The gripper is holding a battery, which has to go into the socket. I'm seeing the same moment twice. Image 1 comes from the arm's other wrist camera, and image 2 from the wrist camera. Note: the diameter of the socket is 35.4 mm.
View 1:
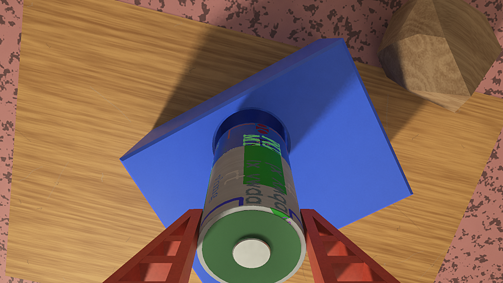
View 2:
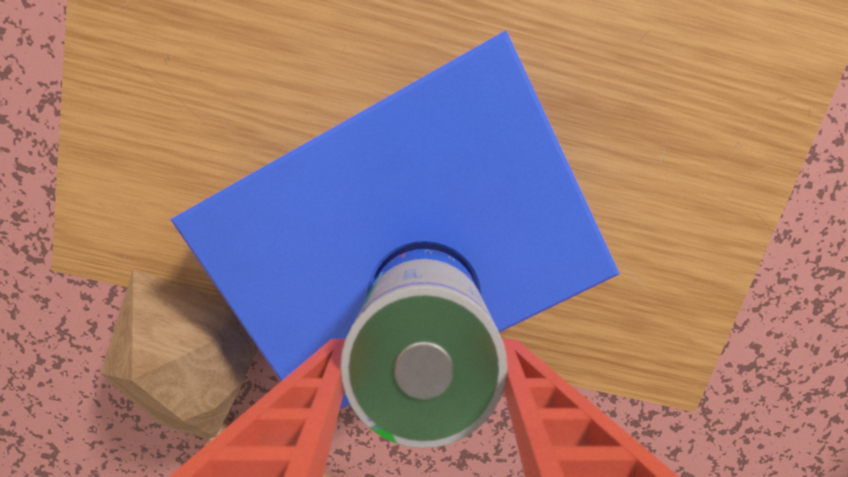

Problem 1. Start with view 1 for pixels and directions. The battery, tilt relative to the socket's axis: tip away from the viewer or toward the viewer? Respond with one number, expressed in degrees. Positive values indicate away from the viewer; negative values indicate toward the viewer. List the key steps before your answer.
If it were straight, the battery would be seen about 18° from end-on
It's seen about 28° from end-on
Its tail end leans 28 - 18 = 10° away from the viewer, so its tip points toward the viewer
Answer: -10
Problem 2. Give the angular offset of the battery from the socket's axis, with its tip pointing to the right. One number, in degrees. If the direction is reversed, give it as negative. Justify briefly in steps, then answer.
Tip at [251, 155]
50 mm back along its center line: [251, 227]
If it were straight, that would be at [251, 204]
The difference has a component of 0.4 px to the right
At about 3.1 px/mm, that's 0.4 / 3.1 = 0.1 mm
Its tail end leans asin(0.1 / 50) = 0° that way
Answer: 0
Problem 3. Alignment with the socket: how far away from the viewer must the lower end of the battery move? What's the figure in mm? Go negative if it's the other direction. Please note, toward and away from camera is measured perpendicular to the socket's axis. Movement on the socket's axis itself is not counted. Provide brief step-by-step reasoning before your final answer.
View 1: tip at [251, 155], socket at [251, 146]
View 2: tip at [424, 301], socket at [423, 295]
Let g be the gap along the axis, d the offset away from view 1's camera, and s the offset to the right in view 1
s ≈ -0.1 mm
In view 1 it looks 4.5 mm out along the axis: 0.28 g + 0.96 d = 4.5
In view 2 it looks 1.7 mm out along the axis: 0.37 g - 0.93 d = 1.7
Solving: g = 9.4 mm, d = 1.9 mm
Answer: -1.9
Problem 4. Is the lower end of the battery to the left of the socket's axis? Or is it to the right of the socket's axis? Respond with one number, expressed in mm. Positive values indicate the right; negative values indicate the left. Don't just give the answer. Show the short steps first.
Tip at [251, 155], socket at [251, 146]
Gap along the axis ≈ 9.4 mm
Pushed straight in, it lands at [251, 149]
Its miss has a component of 0.2 px to the left
Scale that way ≈ 2.09 px/mm
Offset = 0.2 / 2.09 = 0.1 mm
Answer: -0.1
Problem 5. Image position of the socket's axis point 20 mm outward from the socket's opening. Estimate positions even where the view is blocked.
[251, 159]
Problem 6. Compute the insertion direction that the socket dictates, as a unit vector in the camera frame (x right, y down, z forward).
[0.00, -0.27, 0.96]
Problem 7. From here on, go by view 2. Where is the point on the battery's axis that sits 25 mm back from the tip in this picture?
[424, 322]
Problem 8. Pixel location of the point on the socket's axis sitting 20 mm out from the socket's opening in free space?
[423, 321]
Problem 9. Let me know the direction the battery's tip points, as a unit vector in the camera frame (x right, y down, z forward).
[0.00, -0.10, 0.99]
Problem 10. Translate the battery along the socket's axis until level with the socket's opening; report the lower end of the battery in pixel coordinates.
[424, 290]
